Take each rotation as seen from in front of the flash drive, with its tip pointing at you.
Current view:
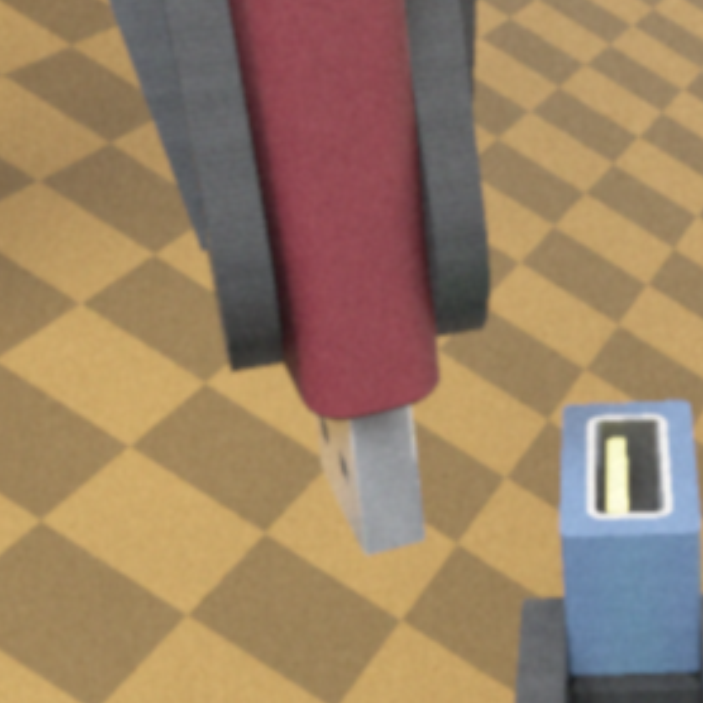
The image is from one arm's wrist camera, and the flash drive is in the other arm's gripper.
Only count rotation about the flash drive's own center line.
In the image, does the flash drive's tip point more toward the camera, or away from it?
Away
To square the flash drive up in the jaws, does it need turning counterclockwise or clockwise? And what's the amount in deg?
Counterclockwise, 6 degrees
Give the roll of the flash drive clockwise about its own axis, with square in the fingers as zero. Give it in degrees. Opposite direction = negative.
6
